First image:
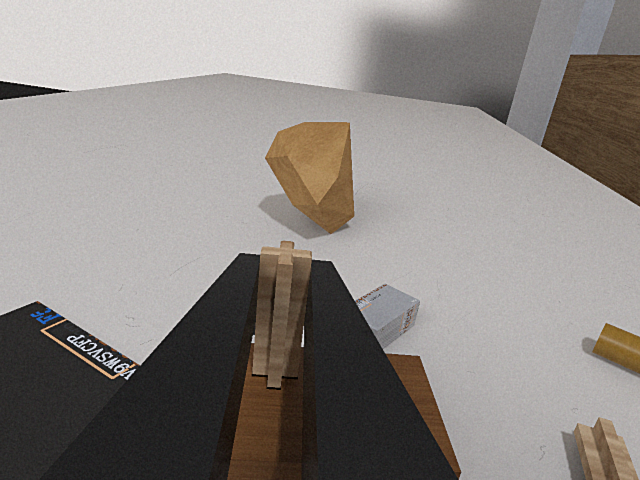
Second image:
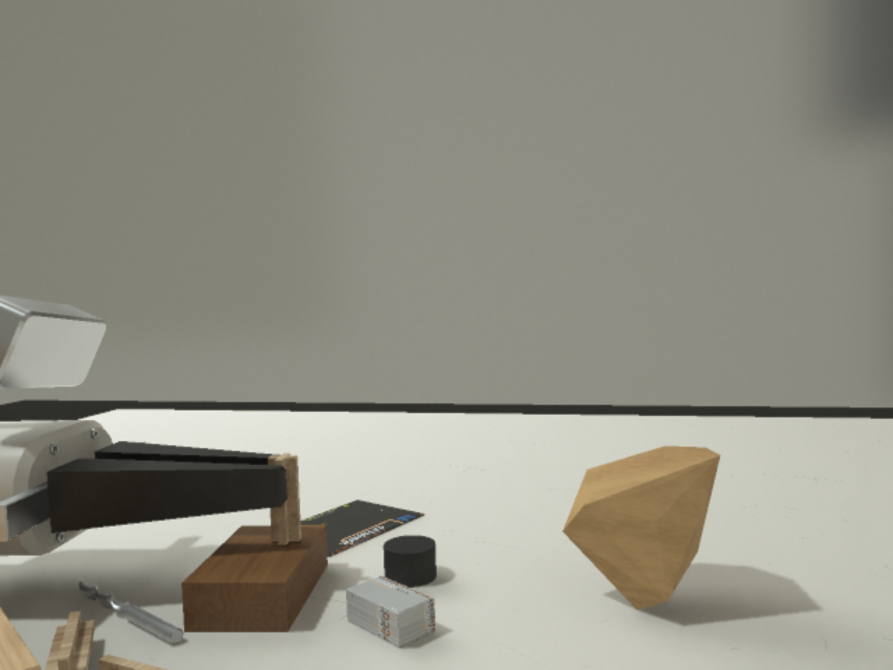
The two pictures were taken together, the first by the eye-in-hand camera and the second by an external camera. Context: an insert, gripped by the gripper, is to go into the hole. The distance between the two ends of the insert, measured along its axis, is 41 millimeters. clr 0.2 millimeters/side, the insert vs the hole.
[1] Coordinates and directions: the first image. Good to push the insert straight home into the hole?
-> Yes. It's lined up and straight, so slide it straight in.
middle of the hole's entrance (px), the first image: (275, 373)
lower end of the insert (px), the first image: (275, 372)
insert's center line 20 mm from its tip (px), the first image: (280, 317)
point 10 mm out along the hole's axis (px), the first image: (277, 346)
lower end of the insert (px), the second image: (286, 541)
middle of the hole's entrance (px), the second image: (286, 541)
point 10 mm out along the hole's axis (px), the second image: (285, 521)
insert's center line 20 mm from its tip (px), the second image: (284, 500)
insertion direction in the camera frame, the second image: [0.03, 1.00, 0.07]
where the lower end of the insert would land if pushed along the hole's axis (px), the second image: (286, 541)
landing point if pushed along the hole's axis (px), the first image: (275, 373)
